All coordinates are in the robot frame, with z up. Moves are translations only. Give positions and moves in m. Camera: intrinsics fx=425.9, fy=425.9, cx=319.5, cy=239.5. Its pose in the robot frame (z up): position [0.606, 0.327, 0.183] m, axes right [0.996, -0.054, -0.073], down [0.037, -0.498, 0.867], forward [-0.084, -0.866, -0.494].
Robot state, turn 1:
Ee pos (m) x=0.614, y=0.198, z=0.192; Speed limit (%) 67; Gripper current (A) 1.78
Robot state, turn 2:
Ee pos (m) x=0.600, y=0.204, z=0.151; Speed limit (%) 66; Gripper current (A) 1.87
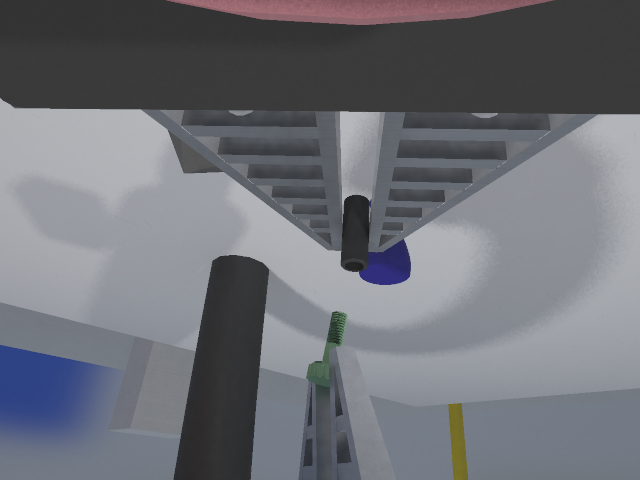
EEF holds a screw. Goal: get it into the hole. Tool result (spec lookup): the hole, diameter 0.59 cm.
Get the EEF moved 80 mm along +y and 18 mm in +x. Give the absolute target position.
x=0.618, y=0.284, z=0.151

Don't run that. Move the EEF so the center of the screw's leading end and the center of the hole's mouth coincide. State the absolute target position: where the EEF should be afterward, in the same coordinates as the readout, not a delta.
x=0.604, y=0.210, z=0.138
